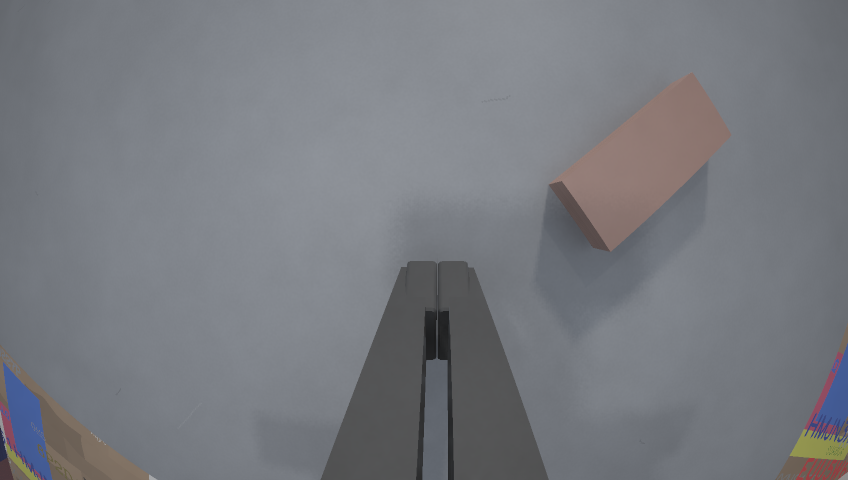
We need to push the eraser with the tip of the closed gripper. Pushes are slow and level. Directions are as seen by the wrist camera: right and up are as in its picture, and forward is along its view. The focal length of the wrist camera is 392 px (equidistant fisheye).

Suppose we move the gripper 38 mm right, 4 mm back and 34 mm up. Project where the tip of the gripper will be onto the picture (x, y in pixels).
(587, 148)

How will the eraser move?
It slides, and turns clockwise by about 20° (seen from above).
